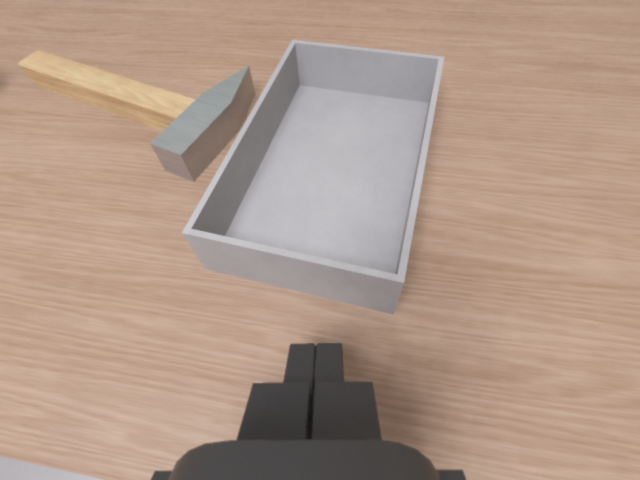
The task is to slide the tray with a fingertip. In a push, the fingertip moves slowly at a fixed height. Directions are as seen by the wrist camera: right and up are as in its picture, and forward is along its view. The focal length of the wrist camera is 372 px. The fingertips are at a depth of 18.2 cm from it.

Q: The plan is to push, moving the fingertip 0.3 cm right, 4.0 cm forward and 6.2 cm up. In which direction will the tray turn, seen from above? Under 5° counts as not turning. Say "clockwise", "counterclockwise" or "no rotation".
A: no rotation

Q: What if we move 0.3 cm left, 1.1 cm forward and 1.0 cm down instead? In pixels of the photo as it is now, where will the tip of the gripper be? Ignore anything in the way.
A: (311, 364)

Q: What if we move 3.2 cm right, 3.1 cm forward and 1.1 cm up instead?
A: (373, 315)

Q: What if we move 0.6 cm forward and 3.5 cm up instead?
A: (316, 278)
